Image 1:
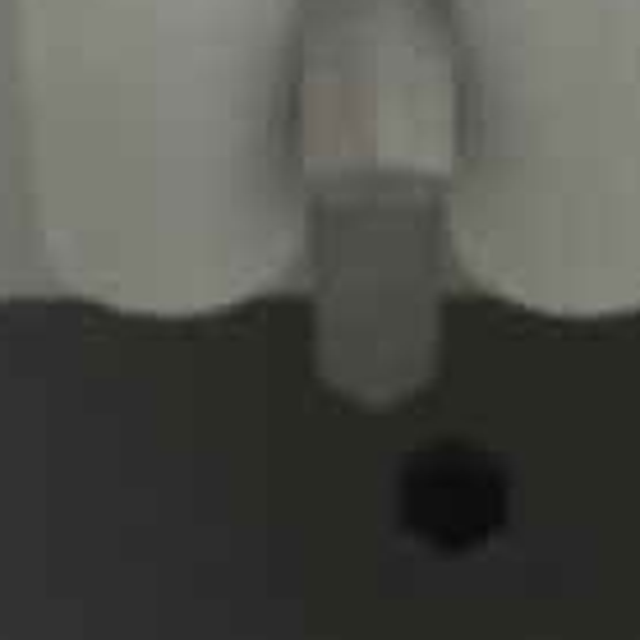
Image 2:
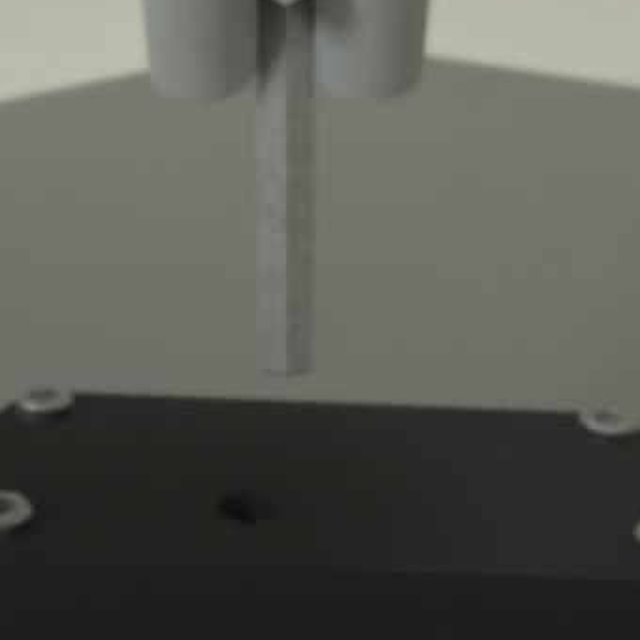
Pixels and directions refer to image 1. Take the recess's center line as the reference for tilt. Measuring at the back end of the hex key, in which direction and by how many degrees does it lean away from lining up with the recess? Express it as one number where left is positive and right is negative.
-2.4°
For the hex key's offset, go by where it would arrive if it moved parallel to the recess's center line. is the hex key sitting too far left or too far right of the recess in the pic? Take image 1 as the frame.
too far left
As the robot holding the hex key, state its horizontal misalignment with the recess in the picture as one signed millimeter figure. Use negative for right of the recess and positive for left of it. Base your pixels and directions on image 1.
+3.3 mm
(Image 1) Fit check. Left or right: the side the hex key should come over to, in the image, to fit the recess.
Right
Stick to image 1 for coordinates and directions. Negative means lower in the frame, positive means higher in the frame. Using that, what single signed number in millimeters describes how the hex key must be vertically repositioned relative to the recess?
-3.9 mm
